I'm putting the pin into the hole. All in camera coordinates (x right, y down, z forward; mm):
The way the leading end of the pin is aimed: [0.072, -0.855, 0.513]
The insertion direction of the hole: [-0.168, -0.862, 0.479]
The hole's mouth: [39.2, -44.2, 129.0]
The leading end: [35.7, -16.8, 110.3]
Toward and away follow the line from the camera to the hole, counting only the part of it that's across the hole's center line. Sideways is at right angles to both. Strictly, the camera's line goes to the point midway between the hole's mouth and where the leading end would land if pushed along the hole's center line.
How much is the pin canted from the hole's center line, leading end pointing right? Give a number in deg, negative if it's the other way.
11

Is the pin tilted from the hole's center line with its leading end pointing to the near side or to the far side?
far side

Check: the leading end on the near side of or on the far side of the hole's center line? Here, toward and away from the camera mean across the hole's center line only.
near side

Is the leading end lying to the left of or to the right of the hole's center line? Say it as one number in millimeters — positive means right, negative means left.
-6
